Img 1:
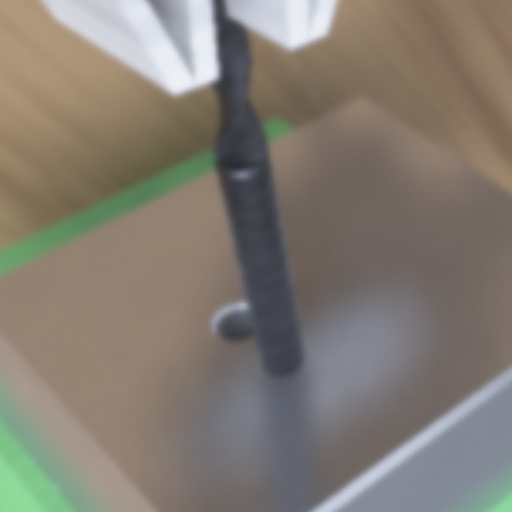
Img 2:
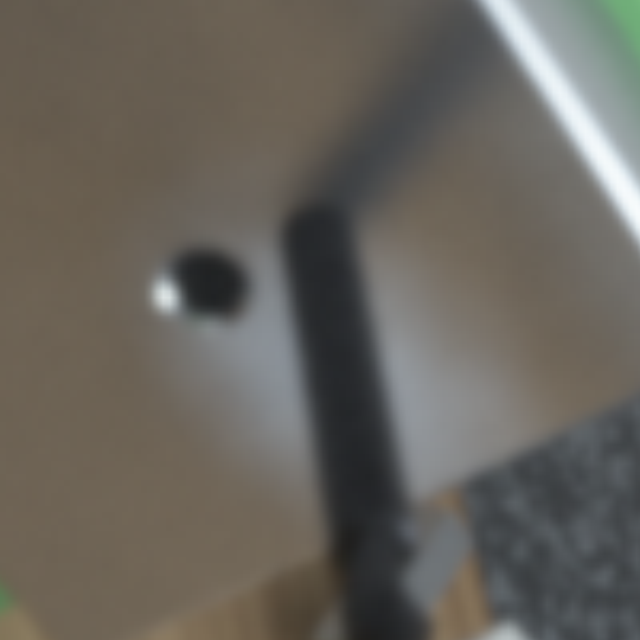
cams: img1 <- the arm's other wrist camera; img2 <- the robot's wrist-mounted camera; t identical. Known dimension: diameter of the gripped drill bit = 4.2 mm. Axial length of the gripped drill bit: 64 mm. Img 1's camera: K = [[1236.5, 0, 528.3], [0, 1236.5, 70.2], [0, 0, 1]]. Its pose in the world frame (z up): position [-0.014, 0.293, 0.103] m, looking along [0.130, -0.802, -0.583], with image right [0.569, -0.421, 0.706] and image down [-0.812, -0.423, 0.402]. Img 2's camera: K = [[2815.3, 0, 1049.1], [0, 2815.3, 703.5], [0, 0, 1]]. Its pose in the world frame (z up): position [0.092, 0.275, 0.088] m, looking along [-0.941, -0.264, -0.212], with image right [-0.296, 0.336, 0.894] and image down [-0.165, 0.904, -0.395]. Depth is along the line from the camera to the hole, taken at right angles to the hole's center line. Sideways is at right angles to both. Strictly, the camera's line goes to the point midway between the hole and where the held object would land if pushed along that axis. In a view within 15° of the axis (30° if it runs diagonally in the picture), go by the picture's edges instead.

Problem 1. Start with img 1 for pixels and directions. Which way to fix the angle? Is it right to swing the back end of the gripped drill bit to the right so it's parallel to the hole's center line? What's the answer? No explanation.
yes

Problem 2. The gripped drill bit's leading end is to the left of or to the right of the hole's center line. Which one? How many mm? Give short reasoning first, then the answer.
Leading end at (283, 358), hole at (238, 322)
Gap along the axis ≈ 0.5 mm
Pushed straight in, it lands at (283, 362)
Its miss has a component of 38.7 px to the right
Scale that way ≈ 10.96 px/mm
Offset = 38.7 / 10.96 = 3.5 mm
Final answer: right, 3.5 mm

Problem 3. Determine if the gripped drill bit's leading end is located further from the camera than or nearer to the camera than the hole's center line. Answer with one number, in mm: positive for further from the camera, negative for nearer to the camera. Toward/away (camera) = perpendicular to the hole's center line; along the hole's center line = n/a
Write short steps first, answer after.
Img 1: leading end at (283, 358), hole at (238, 322)
Img 2: leading end at (317, 234), hole at (206, 287)
Let g be the gap along the axis, d the offset away from img 1's camera, and s the offset to the right in img 1
s ≈ 3.5 mm
In img 1 it looks -4.0 mm out along the axis: 0.72 g + 0.69 d - 0.01 s = -4.0
In img 2 it looks 4.5 mm across the axis (right is positive): -0.93 d - 0.37 s = 4.5
Solving: g = 0.5 mm, d = -6.2 mm
Final answer: -6.2

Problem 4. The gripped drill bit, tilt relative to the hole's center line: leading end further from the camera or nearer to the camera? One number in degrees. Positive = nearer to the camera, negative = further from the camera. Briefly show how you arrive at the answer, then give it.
If it were straight, the gripped drill bit would be seen about 44° from end-on
It's seen about 32° from end-on
Its back end leans 44 - 32 = 12° nearer to the camera, so its leading end points further from the camera
Final answer: -12
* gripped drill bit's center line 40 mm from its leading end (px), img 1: (220, 49)
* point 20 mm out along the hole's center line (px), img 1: (214, 155)
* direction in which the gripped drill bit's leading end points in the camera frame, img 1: [-0.03, 0.70, 0.71]
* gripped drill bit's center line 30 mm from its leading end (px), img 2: (377, 567)
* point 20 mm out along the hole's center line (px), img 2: (142, 490)
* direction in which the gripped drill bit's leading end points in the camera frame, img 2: [-0.28, -0.63, 0.73]
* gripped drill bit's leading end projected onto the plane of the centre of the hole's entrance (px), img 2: (318, 230)

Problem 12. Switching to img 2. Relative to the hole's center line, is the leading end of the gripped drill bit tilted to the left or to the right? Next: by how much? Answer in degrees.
left, 12°

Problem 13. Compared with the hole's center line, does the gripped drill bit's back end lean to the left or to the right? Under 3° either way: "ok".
right

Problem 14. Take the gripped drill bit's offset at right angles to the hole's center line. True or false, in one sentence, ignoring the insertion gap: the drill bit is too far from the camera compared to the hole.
False, it is not too far from the camera.

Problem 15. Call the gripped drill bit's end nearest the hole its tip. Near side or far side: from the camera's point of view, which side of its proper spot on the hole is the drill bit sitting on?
Near side
